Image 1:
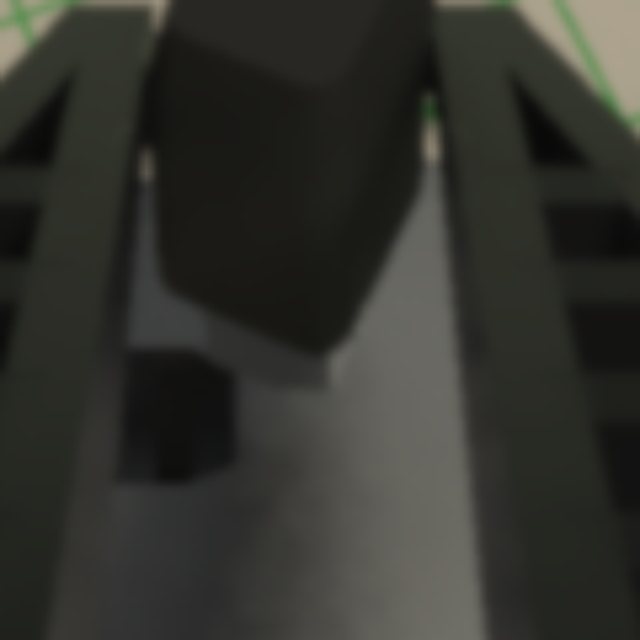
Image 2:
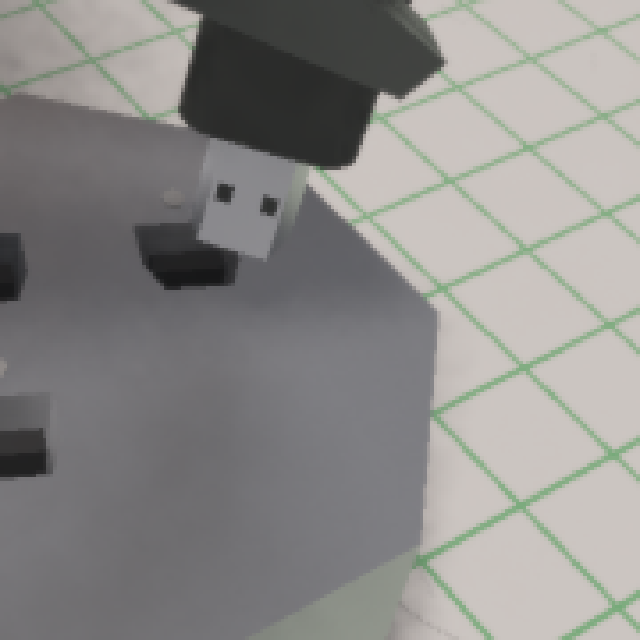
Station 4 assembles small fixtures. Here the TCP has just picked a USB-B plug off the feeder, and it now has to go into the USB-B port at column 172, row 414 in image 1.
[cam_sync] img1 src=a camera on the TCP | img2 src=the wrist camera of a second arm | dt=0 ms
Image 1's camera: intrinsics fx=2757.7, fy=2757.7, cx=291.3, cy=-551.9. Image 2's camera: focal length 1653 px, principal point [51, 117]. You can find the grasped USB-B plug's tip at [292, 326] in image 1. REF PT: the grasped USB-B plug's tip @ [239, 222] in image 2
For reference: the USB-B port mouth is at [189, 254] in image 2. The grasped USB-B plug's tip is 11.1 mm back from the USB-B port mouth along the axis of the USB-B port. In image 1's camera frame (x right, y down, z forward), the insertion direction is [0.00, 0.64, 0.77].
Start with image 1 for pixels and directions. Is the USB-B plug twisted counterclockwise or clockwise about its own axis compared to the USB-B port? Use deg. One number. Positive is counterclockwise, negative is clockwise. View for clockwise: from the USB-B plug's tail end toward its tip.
-25
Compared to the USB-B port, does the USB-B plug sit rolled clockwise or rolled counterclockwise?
clockwise
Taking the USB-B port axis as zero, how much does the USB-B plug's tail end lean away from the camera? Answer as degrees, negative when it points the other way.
4
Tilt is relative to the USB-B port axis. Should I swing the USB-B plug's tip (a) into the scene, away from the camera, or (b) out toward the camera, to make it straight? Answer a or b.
a
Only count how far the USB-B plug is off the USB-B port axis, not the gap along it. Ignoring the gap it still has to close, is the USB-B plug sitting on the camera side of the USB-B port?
No
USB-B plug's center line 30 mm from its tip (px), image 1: [292, 52]
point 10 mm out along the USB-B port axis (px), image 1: [166, 352]
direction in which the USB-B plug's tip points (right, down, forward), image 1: [0.00, 0.69, 0.72]
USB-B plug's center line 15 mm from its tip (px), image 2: [283, 78]
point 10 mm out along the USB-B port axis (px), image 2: [204, 171]
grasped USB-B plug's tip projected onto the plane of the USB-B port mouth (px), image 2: [220, 315]
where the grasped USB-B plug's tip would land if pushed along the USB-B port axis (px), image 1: [292, 397]
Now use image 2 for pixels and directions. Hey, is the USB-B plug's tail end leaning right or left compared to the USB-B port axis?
right
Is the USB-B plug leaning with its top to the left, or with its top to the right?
Top to the right
